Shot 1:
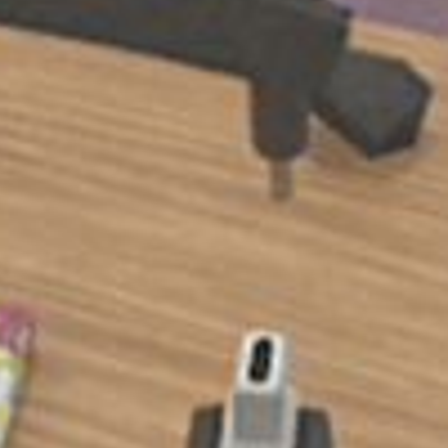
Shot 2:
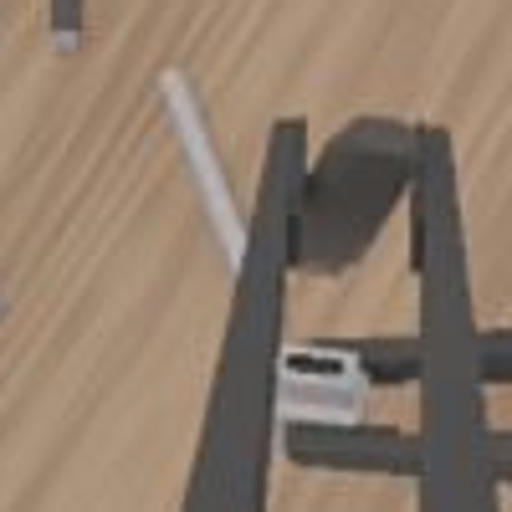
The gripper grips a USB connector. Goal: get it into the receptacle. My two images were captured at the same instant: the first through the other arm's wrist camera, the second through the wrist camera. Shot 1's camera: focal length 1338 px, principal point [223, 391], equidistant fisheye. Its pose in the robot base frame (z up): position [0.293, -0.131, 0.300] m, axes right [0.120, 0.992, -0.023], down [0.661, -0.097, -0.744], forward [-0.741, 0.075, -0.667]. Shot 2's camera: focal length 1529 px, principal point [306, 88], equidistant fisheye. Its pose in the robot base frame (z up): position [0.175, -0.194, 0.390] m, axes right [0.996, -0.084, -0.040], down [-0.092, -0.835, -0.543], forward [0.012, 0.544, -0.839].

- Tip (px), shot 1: [281, 174]
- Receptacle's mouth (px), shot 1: [261, 360]
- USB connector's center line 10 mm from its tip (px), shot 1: [279, 106]
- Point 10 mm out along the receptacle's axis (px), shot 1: [261, 292]
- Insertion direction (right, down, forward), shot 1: [0.01, 0.74, 0.67]
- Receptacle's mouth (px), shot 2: [314, 365]
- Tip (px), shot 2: [311, 266]
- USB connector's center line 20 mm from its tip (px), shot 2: [350, 194]
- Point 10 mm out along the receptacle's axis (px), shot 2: [312, 334]
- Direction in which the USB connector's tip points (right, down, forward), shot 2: [-0.21, 0.49, 0.84]
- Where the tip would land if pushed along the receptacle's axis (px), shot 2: [317, 352]
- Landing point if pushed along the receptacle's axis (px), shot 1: [277, 362]
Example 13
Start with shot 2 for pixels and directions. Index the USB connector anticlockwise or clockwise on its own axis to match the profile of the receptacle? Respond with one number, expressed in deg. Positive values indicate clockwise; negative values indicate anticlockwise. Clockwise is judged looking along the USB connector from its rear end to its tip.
6
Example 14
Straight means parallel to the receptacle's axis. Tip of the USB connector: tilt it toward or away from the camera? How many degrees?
Toward, 4°
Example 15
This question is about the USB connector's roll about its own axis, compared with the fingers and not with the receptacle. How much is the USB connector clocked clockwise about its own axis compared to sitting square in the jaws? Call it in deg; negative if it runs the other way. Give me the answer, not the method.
0
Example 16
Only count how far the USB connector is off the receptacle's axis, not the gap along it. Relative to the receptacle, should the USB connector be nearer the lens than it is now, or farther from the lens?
Nearer
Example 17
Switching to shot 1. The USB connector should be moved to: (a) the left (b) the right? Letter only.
a
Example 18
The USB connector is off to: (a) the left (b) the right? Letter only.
b
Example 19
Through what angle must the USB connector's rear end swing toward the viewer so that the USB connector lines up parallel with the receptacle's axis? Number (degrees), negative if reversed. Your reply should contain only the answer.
-15
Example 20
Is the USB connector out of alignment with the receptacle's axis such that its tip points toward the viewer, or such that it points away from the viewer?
Away
